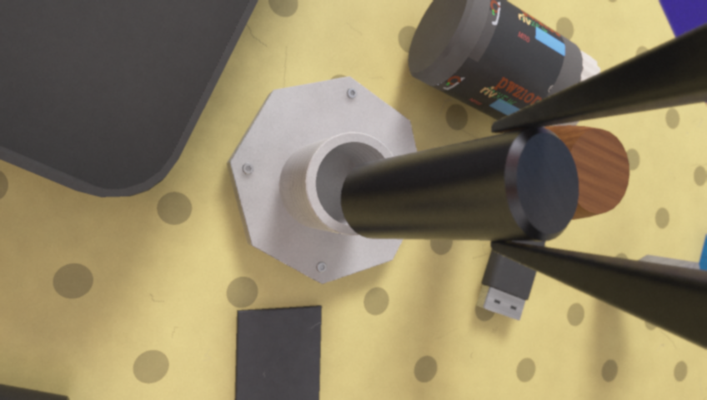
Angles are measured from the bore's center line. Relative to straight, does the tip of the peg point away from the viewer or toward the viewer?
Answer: toward
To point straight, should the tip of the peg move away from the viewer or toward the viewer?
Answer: away
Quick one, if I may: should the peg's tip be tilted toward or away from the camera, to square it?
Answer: Away
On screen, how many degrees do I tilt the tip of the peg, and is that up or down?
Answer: 4°, up
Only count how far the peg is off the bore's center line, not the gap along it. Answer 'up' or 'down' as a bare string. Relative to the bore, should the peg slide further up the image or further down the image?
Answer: up
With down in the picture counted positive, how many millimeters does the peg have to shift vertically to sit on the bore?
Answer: -6.2 mm
